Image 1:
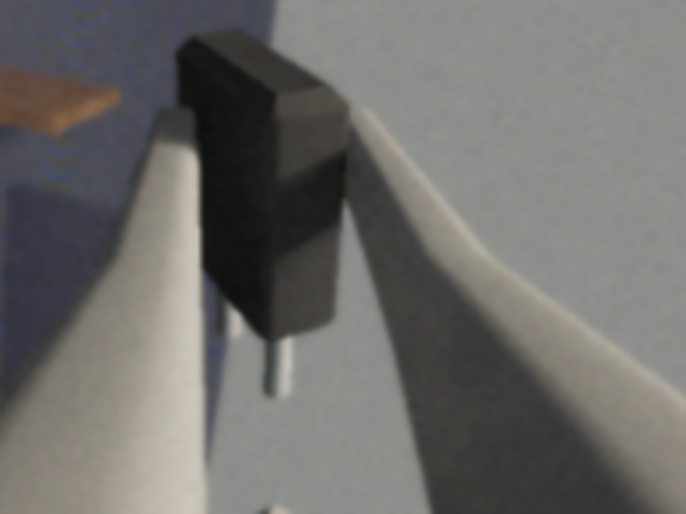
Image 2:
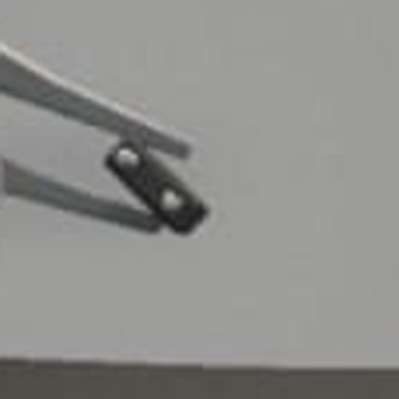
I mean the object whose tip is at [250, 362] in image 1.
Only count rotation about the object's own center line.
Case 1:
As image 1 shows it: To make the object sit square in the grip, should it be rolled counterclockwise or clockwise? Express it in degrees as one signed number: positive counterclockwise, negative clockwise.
-23.3

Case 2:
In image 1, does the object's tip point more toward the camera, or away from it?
away

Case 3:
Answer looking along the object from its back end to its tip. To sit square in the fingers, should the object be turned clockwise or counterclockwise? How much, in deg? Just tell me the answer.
clockwise, 23.3°

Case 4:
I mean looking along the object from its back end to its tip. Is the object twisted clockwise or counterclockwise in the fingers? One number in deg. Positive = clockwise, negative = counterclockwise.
-23.3
